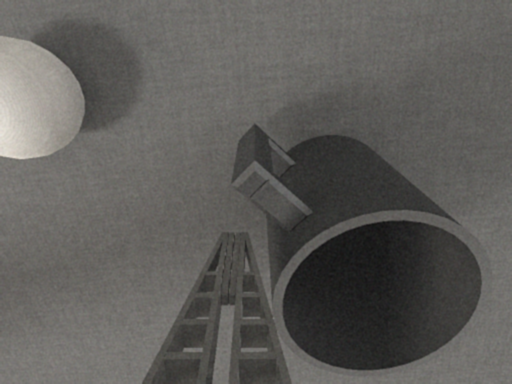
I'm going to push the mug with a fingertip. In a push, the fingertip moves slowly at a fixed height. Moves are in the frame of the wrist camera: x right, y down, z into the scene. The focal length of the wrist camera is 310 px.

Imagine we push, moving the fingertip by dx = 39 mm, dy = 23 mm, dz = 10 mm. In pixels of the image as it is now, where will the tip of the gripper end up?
(327, 286)

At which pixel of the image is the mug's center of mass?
(334, 221)

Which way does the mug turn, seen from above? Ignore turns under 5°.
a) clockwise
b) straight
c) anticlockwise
c

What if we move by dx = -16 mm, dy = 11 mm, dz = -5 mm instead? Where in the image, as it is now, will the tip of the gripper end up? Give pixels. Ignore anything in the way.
(192, 269)
